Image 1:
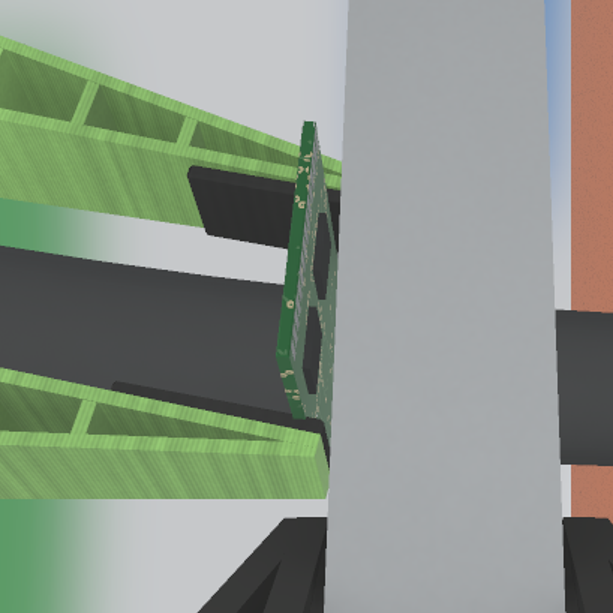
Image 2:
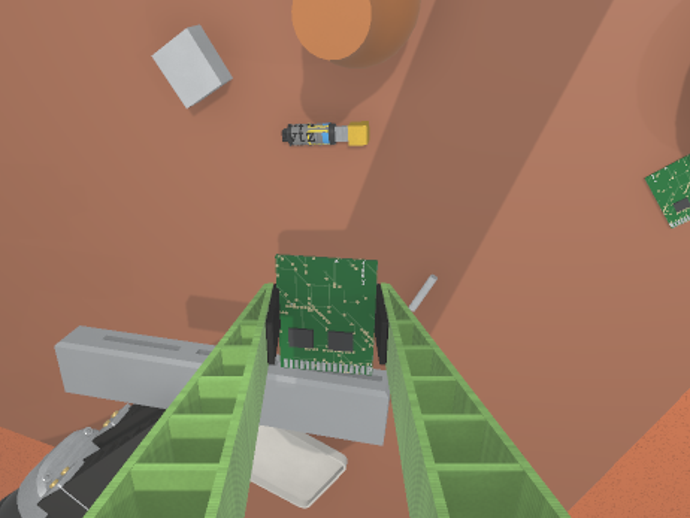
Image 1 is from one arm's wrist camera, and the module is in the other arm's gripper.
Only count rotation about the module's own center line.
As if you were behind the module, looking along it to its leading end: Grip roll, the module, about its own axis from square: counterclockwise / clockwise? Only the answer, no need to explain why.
Clockwise
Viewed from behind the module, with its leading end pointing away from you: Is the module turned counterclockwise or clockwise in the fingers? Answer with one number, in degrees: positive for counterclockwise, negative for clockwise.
-9.0
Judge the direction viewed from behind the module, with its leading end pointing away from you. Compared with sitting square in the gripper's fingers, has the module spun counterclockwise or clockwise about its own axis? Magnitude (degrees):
Clockwise, 9.0°
